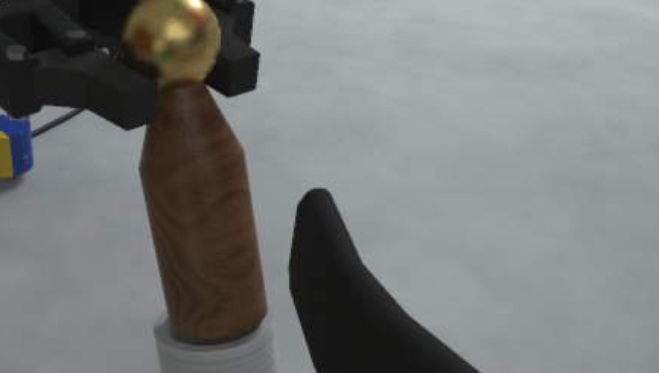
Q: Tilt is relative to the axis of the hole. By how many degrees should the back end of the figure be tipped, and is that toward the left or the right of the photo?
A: 2°, toward the right.

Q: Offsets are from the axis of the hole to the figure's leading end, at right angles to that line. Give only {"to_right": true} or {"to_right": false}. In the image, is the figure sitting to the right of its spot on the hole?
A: {"to_right": true}
